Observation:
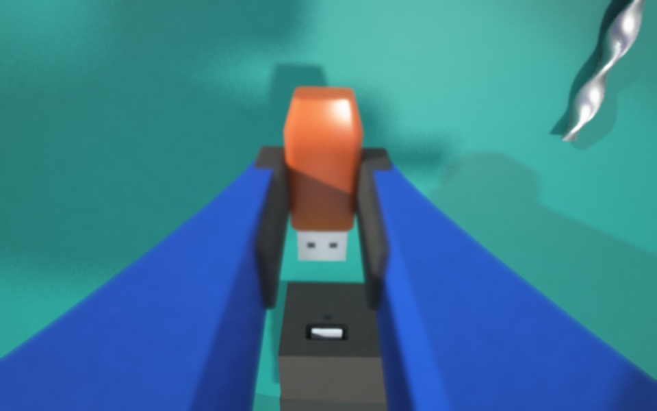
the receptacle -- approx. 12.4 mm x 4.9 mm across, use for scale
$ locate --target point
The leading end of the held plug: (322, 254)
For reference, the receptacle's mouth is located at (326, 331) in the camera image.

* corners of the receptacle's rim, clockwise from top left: (307, 324), (346, 325), (346, 339), (306, 338)
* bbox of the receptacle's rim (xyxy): [306, 324, 346, 339]
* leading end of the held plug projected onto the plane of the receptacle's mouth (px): (318, 333)
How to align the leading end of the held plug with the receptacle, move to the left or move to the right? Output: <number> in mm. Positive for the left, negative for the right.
-2.4
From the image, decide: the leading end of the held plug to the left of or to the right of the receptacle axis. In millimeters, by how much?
left, 2.4 mm
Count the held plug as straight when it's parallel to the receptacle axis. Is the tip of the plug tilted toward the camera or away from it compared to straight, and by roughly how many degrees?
Away from the camera, 5°
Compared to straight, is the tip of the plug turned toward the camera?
No
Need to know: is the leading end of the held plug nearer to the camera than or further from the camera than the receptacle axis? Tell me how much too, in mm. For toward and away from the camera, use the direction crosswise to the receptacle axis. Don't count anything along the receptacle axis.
nearer, 0.9 mm
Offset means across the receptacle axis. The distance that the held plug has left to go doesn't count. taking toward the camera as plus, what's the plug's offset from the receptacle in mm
+0.9 mm
